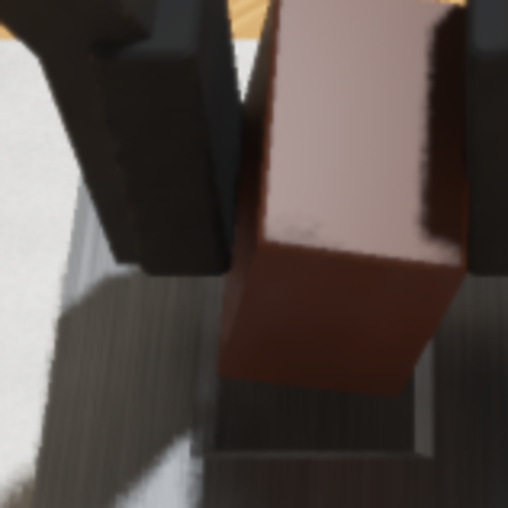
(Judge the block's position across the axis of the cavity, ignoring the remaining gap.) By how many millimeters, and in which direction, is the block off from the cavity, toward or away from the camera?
2.2 mm away from the camera
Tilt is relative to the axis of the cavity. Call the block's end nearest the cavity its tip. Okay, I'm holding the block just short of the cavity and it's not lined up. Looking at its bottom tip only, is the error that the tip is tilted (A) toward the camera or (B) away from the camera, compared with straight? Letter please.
B
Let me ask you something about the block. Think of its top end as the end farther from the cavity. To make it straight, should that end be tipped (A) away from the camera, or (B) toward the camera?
A
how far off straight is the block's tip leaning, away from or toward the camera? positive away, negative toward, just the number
+11°
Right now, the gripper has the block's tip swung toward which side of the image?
Left
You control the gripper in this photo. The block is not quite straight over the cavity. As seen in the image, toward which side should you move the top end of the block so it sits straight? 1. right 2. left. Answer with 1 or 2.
2
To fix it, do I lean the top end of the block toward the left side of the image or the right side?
Left side
